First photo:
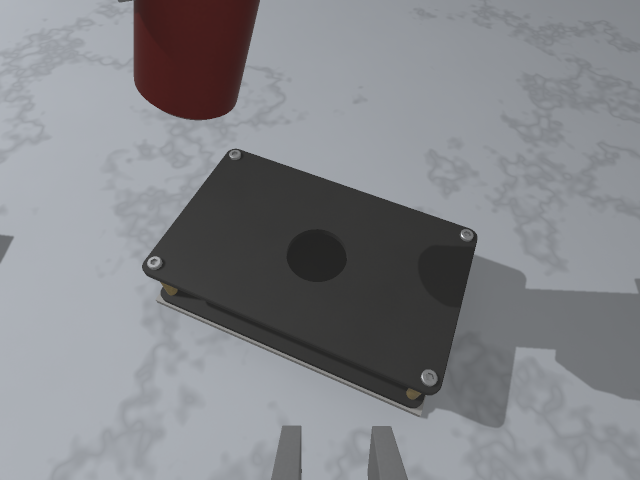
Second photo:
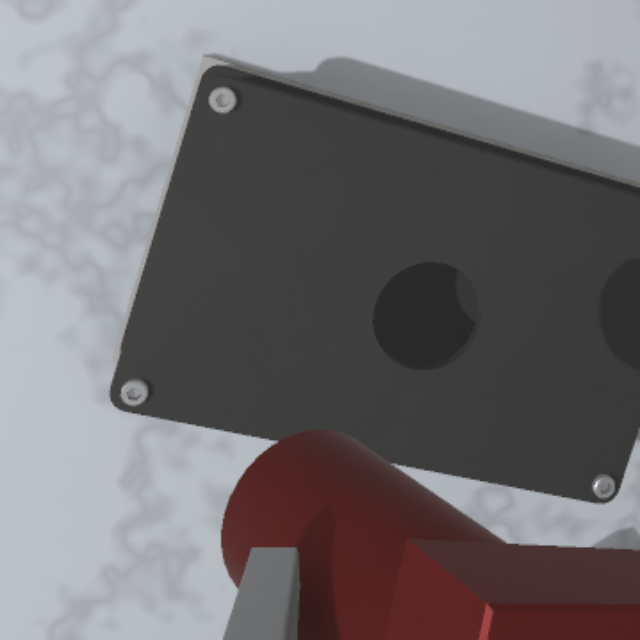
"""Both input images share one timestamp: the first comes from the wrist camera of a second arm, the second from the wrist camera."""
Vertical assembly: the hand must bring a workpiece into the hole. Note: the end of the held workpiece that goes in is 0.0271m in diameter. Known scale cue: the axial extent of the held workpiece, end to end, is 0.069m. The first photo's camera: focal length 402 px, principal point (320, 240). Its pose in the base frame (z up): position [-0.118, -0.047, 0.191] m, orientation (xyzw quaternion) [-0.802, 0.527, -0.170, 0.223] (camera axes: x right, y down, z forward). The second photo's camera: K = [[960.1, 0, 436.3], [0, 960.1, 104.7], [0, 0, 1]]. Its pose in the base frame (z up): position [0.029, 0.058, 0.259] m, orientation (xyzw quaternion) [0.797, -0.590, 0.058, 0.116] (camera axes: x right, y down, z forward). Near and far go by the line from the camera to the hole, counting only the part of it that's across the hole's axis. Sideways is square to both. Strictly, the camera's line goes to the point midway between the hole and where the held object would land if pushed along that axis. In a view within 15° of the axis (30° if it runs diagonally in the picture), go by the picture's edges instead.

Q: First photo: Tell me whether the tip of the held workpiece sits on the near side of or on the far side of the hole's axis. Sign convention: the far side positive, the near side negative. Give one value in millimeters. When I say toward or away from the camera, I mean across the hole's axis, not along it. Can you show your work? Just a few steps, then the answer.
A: The first photo: tip at (187, 92), hole at (317, 254)
The second photo: tip at (301, 514), hole at (427, 316)
Let g be the gap along the axis, d the offset away from the first photo's camera, and s the offset to the right in the first photo
s ≈ -37.8 mm
In the first photo it looks 43.0 mm out along the axis: 0.51 g + 0.84 d + 0.18 s = 43.0
In the second photo it looks 13.6 mm out along the axis: 0.39 g - 0.87 d + 0.29 s = 13.6
Solving: g = 82.9 mm, d = 8.9 mm
Final answer: +8.9

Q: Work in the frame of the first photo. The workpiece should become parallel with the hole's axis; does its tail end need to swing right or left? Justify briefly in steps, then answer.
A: Tip at (187, 92)
20 mm back along its center line: (195, 22)
If it were straight, that would be at (166, 20)
The difference has a component of 27.2 px right
At about 4.3 px/mm, that's 27.2 / 4.3 = 6.3 mm
Its tail end leans asin(6.3 / 20) = 18° that way, so its tip points left
Final answer: left

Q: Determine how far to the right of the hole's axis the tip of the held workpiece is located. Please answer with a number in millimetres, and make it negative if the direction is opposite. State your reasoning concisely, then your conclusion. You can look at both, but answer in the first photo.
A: Tip at (187, 92), hole at (317, 254)
Gap along the axis ≈ 83.2 mm
Pushed straight in, it lands at (231, 247)
Its miss has a component of 84.2 px left
Scale that way ≈ 2.22 px/mm
Offset = 84.2 / 2.22 = 37.9 mm
Final answer: -37.9

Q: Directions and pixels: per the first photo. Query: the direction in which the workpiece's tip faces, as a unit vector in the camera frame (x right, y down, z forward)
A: [-0.34, 0.57, 0.75]

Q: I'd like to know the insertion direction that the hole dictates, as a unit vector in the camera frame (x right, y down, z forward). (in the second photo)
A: [-0.23, -0.12, 0.97]

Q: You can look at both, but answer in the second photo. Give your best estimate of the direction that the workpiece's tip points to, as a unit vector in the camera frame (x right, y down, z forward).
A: [-0.51, 0.00, 0.86]

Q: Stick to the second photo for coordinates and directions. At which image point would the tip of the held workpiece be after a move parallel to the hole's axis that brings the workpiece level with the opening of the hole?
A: (269, 330)
